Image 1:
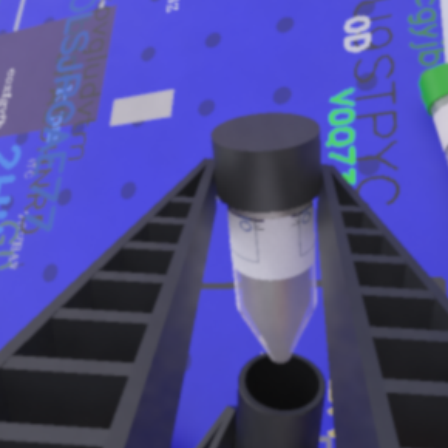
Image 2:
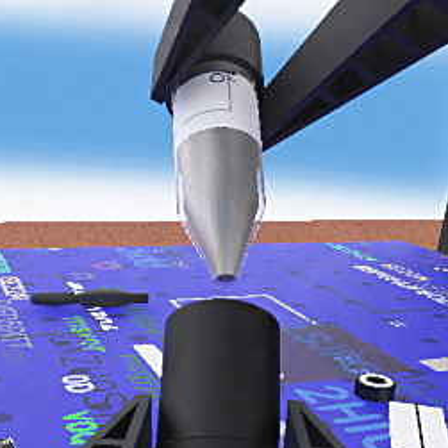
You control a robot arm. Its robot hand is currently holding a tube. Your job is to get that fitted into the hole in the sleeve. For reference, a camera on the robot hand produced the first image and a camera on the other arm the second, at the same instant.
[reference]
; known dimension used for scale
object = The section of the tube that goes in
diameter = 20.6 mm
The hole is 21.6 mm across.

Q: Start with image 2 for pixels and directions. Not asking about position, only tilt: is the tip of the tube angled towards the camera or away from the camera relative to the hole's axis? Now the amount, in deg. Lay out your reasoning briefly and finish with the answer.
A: Tip at (225,280)
50 mm back along its center line: (214,100)
If it were straight, that would be at (232,110)
The difference has a component of 10.3 px towards the camera
At about 3.36 px/mm, that's 10.3 / 3.36 = 3.1 mm
Its back end leans asin(3.1 / 50) = 4° that way, so its tip points away from the camera
So: 4° away

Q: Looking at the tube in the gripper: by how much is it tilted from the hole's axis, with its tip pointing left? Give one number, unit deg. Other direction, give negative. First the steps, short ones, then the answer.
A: Tip at (225,280)
50 mm back along its center line: (214,100)
If it were straight, that would be at (232,110)
The difference has a component of 18.4 px left
At about 4.05 px/mm, that's 18.4 / 4.05 = 4.5 mm
Its back end leans asin(4.5 / 50) = 5° that way, so its tip points right
So: -5

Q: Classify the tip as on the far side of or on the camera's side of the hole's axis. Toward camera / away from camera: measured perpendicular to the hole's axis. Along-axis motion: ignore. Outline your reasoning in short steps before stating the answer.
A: Image 2: tip at (225,280), hole at (222,329)
Image 1: tip at (280,355), hole at (282,380)
Let g be the gap along the axis, d the offset away from image 2's camera, and s the offset to the right in image 2
s ≈ 0.2 mm
In image 2 it looks 10.7 mm out along the axis: 0.86 g - 0.5 d = 10.7
In image 1 it looks 6.4 mm out along the axis: 0.71 g + 0.61 d - 0.36 s = 6.4
Solving: g = 11.1 mm, d = -2.3 mm
So: camera's side

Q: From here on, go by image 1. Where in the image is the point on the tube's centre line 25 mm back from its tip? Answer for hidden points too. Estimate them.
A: (275,280)

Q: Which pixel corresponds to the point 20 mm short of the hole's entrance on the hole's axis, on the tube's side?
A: (286,325)

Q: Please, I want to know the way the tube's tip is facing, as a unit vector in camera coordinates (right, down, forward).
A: [0.07, 0.91, 0.42]

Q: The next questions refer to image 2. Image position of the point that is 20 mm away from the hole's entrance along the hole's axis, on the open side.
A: (225,253)

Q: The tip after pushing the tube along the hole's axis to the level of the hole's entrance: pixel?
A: (223,323)

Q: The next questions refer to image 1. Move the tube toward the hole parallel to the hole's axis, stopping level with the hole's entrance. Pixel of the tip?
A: (278,385)
